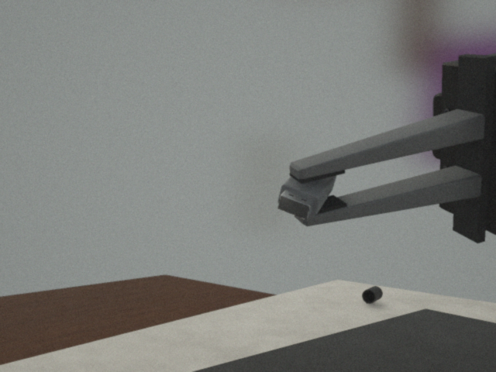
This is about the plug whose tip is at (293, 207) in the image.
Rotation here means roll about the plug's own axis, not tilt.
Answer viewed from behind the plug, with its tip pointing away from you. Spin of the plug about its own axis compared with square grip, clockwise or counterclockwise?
counterclockwise
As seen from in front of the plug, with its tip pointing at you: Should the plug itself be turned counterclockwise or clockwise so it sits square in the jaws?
counterclockwise
